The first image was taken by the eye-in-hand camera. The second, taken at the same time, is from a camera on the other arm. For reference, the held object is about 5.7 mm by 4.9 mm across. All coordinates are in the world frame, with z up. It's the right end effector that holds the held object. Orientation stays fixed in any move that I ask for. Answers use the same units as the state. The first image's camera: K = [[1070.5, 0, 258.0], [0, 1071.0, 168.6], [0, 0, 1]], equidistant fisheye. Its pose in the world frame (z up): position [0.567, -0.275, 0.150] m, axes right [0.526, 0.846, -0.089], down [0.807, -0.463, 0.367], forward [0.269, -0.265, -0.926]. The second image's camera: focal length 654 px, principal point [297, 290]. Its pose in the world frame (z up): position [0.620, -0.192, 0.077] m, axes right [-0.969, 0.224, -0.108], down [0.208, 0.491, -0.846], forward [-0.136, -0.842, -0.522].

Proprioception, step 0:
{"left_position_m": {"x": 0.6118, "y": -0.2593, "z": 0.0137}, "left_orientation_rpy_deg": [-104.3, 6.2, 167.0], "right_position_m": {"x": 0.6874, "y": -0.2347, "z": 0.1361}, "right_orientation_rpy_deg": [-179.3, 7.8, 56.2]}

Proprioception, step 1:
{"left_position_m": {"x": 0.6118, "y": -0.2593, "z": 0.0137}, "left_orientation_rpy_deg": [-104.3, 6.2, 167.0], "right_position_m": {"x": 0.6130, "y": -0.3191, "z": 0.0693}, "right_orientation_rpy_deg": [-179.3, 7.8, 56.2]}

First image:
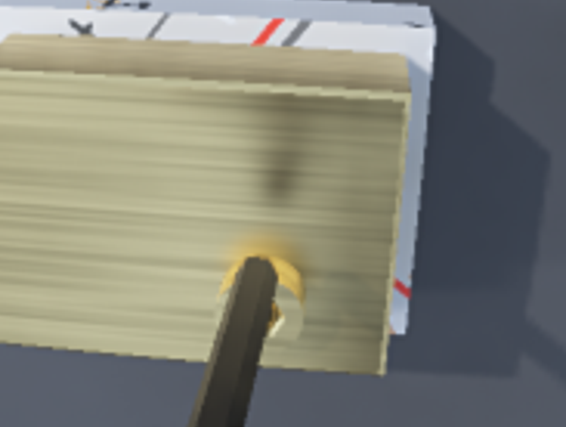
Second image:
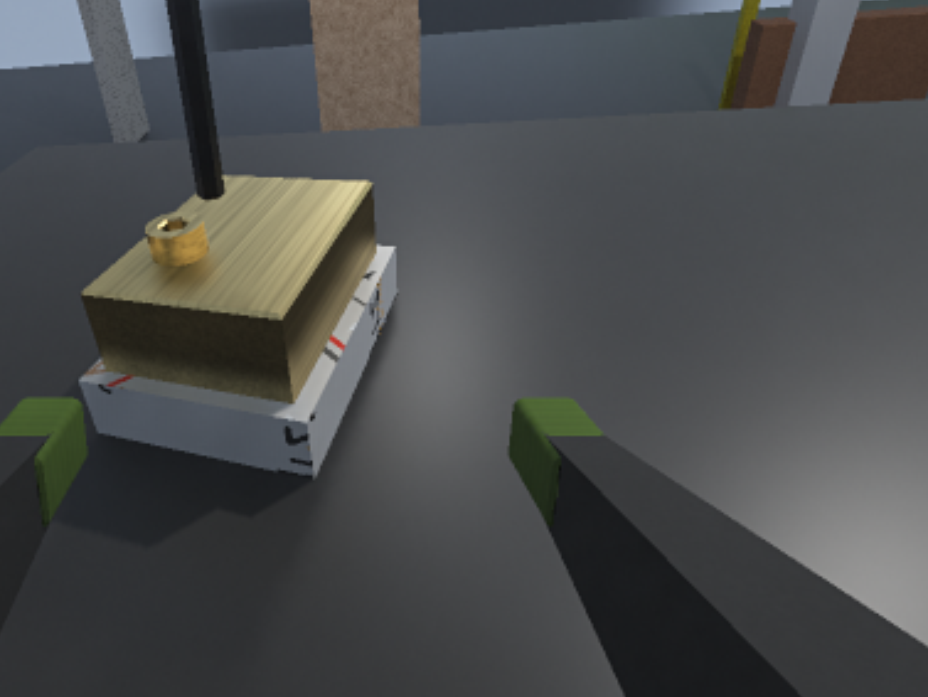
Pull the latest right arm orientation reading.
[-179.3, 7.8, 56.2]

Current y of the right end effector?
-0.3191 m

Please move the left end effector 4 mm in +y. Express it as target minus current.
{"x": 0.0000, "y": 0.0040, "z": 0.0000}

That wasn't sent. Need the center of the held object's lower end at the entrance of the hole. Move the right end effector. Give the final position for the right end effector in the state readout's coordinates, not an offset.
{"x": 0.6218, "y": -0.3251, "z": 0.0621}
